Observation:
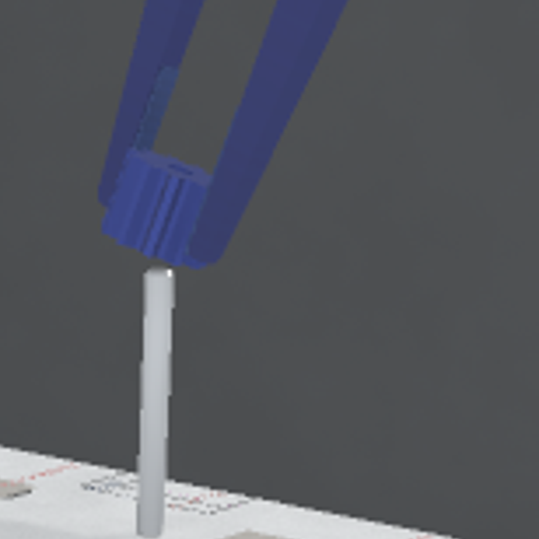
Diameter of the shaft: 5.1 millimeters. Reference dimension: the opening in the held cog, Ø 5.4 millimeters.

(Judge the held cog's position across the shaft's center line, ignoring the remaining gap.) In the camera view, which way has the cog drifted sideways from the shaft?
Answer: To the left
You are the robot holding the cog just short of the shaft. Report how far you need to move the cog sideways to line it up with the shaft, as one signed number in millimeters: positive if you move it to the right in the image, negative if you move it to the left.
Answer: +1.5 mm
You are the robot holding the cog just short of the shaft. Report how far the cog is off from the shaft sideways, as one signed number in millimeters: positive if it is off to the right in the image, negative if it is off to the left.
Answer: -1.5 mm
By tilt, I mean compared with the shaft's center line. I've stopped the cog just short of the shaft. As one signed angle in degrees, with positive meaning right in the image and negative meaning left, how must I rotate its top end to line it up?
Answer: -18°
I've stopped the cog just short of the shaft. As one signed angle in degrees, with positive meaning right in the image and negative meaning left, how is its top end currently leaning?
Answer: 18°
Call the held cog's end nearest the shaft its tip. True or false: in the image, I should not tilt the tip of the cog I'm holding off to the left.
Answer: True
